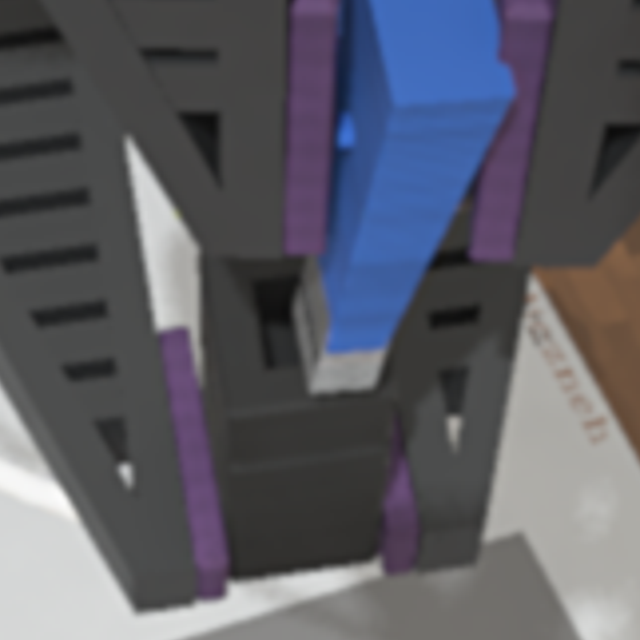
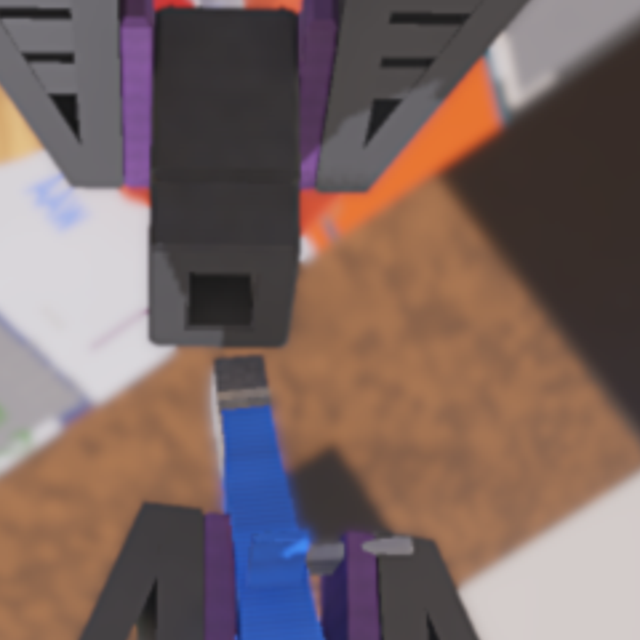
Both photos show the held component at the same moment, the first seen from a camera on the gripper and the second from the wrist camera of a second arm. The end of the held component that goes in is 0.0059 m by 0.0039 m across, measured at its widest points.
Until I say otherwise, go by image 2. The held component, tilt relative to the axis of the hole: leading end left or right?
Left
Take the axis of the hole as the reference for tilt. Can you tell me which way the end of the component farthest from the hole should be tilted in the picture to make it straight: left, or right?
Left
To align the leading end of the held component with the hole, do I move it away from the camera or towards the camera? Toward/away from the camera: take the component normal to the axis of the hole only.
Towards
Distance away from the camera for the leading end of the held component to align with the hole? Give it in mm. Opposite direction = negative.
-4.9
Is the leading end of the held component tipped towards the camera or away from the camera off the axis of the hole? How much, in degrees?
1 deg towards
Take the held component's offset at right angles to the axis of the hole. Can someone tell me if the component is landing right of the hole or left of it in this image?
It's landing right of it.
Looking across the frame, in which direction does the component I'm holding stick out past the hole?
To the right.
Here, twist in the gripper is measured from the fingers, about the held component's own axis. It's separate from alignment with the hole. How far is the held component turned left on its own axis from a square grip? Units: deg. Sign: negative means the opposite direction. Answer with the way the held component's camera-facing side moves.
13
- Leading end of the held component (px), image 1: (332, 351)
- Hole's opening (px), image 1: (296, 316)
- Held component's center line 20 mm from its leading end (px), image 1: (394, 140)
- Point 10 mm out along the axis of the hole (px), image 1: (300, 220)
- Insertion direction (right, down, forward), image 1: [0.05, 0.35, 0.94]
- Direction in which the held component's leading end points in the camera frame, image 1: [-0.07, 0.35, 0.93]
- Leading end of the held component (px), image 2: (236, 374)
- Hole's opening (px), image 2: (221, 302)
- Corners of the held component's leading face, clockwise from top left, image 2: (211, 356), (264, 351), (260, 392), (209, 397)
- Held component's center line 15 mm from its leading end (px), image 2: (261, 553)
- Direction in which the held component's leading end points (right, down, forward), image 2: [-0.09, -0.91, 0.40]
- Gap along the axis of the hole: 3.1 mm
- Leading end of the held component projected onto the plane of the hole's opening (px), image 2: (236, 340)
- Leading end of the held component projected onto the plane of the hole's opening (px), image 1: (330, 378)
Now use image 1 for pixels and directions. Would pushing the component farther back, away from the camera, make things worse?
No
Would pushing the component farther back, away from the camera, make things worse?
No
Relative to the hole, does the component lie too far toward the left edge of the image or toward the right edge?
It lies too far toward the right edge.
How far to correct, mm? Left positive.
2.4 mm
